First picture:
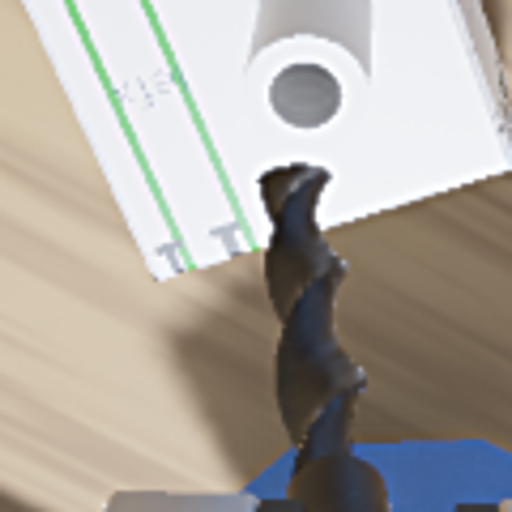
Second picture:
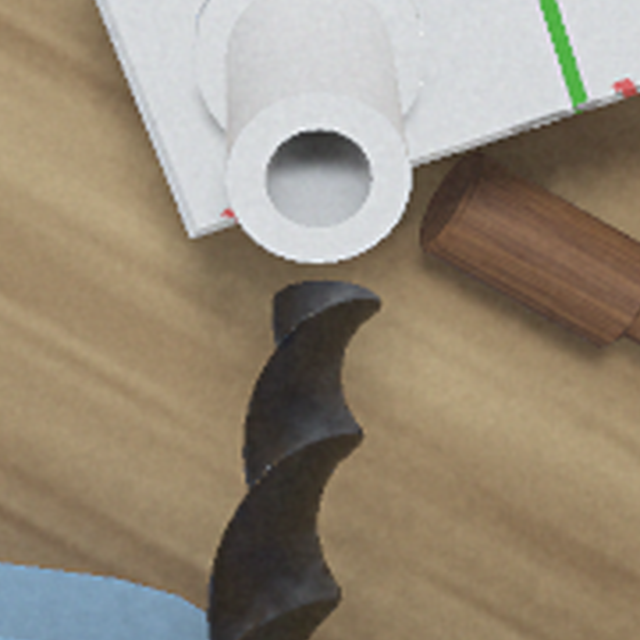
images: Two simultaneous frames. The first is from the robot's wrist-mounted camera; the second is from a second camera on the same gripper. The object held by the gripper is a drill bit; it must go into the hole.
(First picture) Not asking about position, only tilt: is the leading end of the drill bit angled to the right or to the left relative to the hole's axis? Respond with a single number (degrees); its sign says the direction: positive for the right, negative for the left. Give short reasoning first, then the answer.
Leading end at (295, 178)
30 mm back along its center line: (322, 392)
If it were straight, that would be at (268, 394)
The difference has a component of 53.5 px to the right
At about 16.43 px/mm, that's 53.5 / 16.43 = 3.3 mm
Its back end leans asin(3.3 / 30) = 6° that way, so its leading end points to the left
Answer: -6
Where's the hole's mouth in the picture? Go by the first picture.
(305, 95)
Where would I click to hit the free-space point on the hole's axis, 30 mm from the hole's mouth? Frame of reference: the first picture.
(283, 271)
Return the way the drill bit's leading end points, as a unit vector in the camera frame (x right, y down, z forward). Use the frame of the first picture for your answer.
[-0.12, -0.42, 0.90]
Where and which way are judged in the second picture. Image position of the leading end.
(327, 302)
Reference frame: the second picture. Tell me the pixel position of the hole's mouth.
(318, 178)
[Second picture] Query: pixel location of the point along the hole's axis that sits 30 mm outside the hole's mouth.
(337, 430)
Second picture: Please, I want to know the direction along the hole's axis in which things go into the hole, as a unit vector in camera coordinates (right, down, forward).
[-0.01, -0.43, 0.90]
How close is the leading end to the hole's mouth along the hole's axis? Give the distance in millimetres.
15.8 mm
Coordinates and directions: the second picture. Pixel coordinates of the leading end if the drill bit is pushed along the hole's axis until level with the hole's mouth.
(318, 181)
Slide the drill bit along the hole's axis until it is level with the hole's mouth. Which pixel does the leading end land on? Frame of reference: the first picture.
(305, 93)
